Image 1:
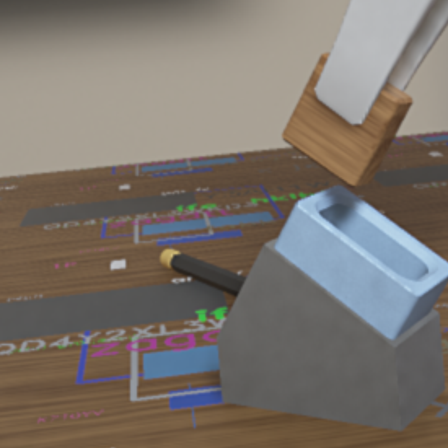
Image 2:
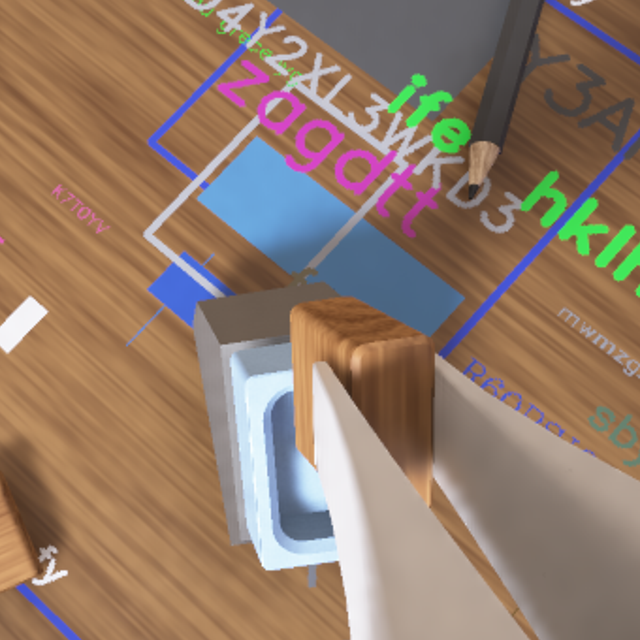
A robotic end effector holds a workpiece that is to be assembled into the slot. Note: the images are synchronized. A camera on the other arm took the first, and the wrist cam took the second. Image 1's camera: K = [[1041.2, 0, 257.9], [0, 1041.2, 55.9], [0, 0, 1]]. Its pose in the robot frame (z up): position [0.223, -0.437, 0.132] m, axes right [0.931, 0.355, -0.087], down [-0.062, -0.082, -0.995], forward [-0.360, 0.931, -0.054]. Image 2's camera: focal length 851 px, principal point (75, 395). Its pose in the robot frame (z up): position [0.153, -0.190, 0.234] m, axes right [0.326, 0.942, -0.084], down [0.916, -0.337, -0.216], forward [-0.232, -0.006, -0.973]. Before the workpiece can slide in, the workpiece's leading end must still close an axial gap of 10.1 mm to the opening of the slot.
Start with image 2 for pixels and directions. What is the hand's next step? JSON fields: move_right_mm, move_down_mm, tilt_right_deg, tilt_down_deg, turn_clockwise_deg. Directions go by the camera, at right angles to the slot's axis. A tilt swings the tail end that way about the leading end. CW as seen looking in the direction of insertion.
{"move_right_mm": 5.0, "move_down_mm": 23.6, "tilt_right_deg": -4, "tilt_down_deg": 3, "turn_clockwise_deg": -2}
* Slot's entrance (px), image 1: (376, 236)
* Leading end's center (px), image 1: (324, 161)
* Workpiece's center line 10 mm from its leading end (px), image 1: (339, 132)
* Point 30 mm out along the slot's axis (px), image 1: (423, 150)
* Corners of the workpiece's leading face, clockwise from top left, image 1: (281, 139), (298, 136), (367, 183), (351, 187)
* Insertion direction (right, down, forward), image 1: [-0.40, 0.85, 0.34]
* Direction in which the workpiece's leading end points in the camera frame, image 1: [-0.41, 0.87, 0.26]
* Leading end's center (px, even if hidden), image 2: (324, 375)
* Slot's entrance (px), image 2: (323, 469)
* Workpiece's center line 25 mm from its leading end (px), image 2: (384, 424)
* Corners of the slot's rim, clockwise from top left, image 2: (271, 397), (366, 383), (372, 537), (283, 549)
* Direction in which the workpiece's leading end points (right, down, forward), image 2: [-0.08, -0.31, 0.95]
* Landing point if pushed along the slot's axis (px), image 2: (310, 357)
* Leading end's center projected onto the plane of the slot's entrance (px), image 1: (310, 189)
